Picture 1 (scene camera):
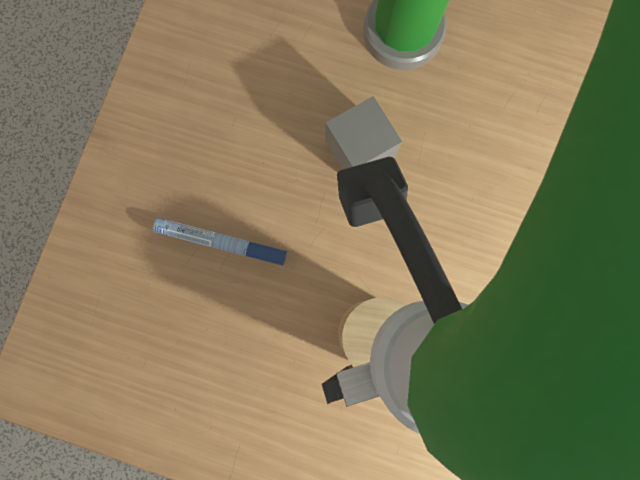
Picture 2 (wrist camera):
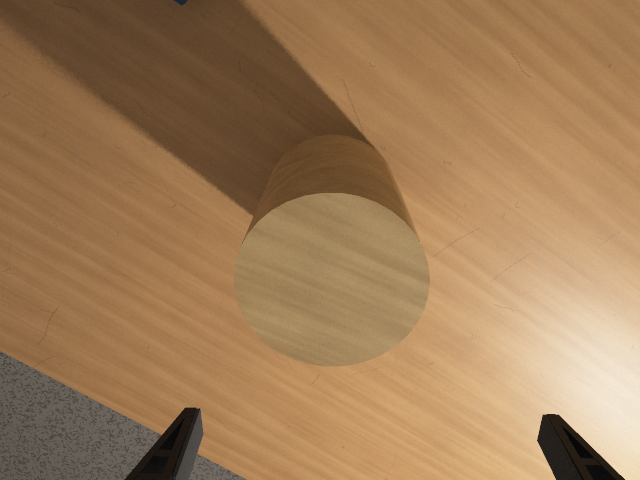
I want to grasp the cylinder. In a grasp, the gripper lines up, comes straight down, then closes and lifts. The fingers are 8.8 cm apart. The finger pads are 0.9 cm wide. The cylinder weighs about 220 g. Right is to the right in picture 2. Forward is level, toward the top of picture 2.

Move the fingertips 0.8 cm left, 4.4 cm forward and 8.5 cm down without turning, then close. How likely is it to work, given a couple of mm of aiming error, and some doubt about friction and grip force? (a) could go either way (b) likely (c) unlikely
c
